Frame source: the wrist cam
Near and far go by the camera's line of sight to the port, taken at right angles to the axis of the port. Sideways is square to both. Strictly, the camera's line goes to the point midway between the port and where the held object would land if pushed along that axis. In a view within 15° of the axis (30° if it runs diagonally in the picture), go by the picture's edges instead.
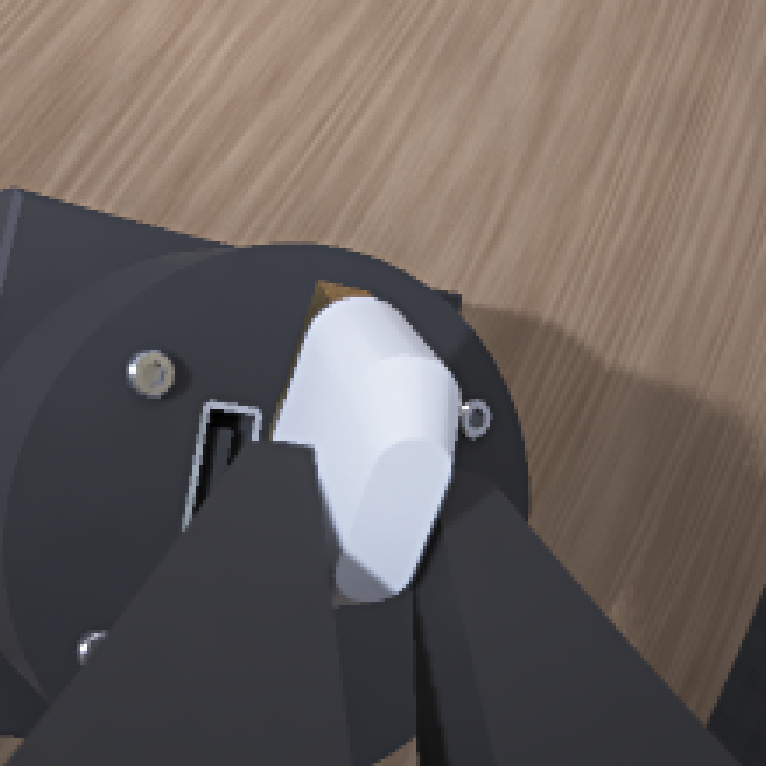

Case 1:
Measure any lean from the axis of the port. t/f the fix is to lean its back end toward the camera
false
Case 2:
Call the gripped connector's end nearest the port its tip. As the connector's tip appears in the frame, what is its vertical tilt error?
Tip tilted up
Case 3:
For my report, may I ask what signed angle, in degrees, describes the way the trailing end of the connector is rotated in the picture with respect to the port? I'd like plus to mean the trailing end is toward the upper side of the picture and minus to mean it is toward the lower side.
-23°
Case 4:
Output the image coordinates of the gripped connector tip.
(314,375)
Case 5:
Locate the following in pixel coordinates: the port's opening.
(218,497)
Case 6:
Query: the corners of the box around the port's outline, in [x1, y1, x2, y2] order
[180, 407, 255, 583]
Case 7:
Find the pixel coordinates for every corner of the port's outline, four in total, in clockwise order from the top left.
(209,407), (255,414), (227,583), (180,579)
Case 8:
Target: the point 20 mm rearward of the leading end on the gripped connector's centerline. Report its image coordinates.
(358,460)
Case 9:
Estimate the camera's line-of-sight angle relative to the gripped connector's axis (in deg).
25
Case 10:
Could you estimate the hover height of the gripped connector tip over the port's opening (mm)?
16.0
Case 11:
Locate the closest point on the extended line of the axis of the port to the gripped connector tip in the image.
(292,521)
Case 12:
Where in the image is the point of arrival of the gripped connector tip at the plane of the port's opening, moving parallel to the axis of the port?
(239,367)
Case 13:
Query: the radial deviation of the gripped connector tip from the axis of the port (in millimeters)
15.5
